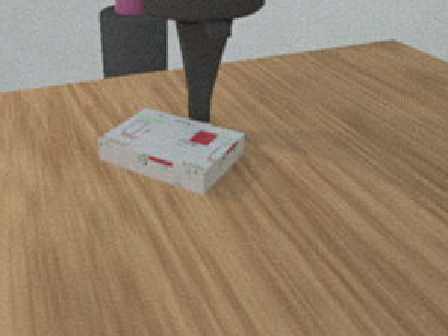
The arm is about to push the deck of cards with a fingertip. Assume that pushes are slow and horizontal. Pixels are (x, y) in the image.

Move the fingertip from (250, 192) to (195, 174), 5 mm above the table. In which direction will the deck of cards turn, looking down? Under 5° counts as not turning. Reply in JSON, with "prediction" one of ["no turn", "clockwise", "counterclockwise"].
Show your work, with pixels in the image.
In the image, it goes mostly left.
The center of mass is at (171, 146).
The push's line passes below the center of mass.
Pushing left, below the center of mass, turns it clockwise.
Answer: {"prediction": "clockwise"}
